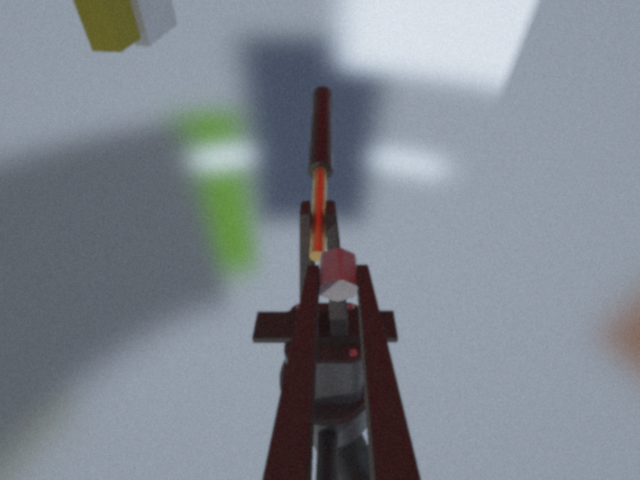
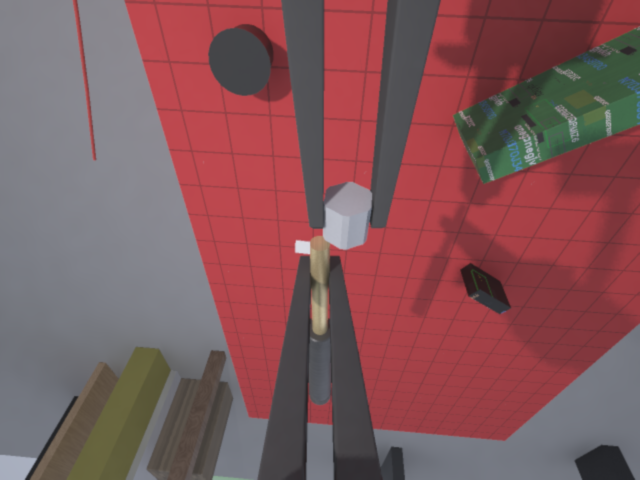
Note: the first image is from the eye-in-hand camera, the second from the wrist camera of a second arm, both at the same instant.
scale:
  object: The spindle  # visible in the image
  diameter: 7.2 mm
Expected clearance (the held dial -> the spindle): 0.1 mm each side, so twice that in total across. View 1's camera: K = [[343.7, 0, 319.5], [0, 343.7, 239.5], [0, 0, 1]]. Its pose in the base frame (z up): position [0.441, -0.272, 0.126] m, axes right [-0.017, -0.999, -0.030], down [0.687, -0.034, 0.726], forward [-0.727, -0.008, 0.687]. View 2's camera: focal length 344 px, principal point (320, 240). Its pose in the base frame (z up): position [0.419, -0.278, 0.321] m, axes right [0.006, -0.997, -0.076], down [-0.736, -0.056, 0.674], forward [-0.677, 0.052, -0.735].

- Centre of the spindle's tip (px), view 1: (317, 256)
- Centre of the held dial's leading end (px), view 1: (337, 259)
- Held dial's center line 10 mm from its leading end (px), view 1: (337, 278)
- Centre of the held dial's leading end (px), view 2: (345, 232)
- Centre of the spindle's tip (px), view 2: (319, 243)
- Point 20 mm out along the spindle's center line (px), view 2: (319, 199)
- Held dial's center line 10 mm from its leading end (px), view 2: (347, 211)
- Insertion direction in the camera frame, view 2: [0.00, 0.68, 0.74]
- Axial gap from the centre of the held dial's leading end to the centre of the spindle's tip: 3.3 mm
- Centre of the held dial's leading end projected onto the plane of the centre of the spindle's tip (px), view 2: (344, 238)
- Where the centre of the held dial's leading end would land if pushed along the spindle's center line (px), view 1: (337, 253)

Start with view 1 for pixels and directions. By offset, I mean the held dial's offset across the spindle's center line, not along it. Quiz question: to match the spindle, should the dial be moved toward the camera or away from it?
Away from it

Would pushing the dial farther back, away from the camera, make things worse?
No

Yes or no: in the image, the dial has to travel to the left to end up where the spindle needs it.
Yes

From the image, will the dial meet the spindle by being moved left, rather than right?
Yes

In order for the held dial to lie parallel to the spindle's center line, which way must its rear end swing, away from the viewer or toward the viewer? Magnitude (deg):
2° toward
